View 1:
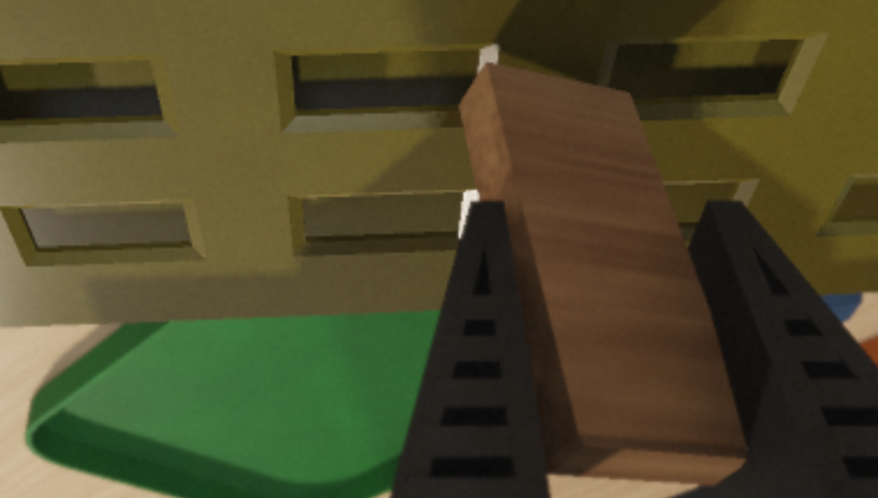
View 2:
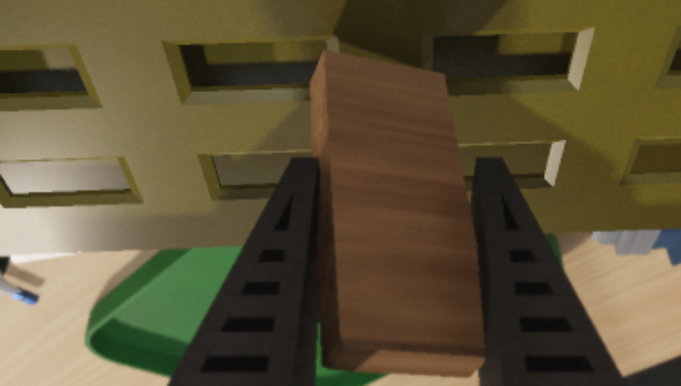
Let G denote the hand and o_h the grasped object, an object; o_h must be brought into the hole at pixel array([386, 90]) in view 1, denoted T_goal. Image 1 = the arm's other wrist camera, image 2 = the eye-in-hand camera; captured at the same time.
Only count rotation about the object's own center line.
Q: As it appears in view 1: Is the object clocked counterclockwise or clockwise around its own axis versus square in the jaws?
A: clockwise

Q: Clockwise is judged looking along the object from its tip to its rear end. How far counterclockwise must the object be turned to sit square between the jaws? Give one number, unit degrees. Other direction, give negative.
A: -21
